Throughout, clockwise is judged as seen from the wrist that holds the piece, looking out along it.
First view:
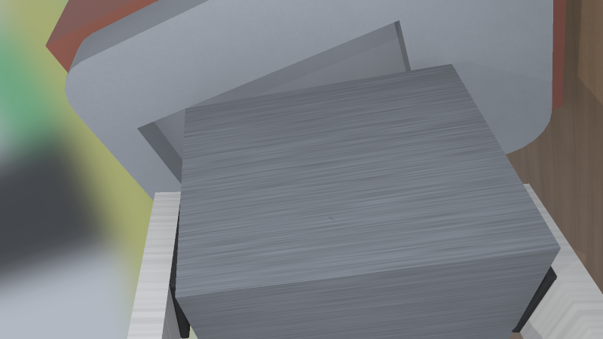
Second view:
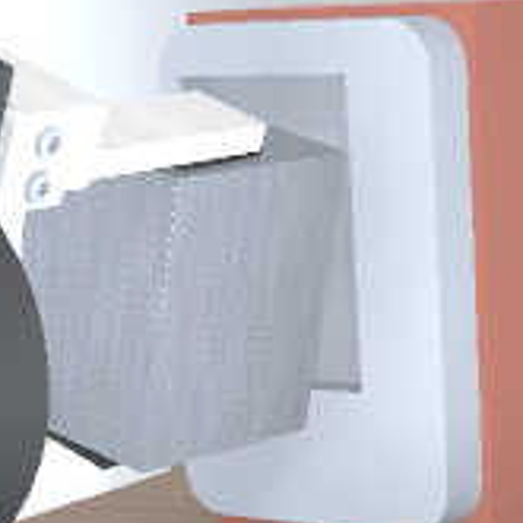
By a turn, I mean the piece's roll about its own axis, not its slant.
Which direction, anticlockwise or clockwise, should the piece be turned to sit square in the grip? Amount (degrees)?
Clockwise, 8 deg
